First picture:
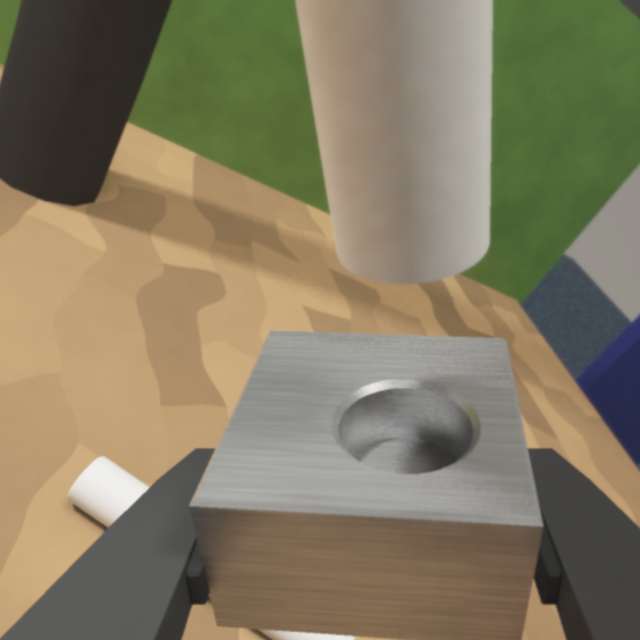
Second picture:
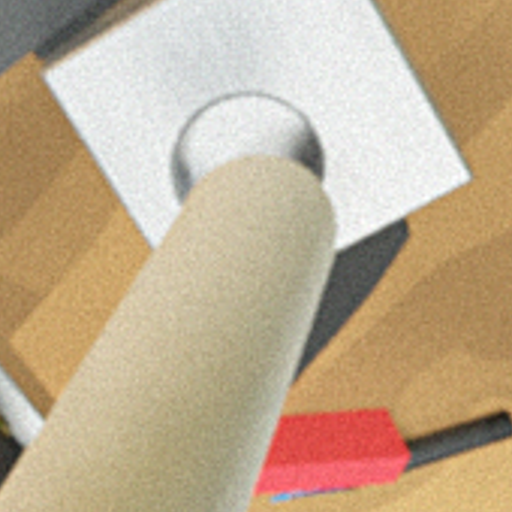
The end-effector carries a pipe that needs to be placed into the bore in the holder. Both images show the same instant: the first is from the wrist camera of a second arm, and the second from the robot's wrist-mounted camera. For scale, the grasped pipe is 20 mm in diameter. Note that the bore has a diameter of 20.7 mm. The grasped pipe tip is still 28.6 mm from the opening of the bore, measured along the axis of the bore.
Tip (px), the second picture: (259, 228)

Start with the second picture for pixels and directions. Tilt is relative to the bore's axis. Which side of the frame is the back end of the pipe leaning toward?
Left
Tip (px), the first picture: (412, 242)
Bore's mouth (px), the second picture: (247, 168)
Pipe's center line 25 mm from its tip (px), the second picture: (226, 297)
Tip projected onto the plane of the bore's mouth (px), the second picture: (258, 164)
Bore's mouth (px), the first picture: (405, 421)
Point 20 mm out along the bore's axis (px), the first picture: (408, 306)

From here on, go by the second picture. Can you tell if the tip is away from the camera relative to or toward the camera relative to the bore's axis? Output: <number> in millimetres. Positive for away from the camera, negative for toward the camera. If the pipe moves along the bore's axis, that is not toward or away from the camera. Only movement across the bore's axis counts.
-1
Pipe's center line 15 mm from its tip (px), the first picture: (403, 128)
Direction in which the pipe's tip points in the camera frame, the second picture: [0.32, -0.39, 0.86]
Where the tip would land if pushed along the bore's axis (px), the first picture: (407, 414)
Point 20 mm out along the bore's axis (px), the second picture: (246, 212)
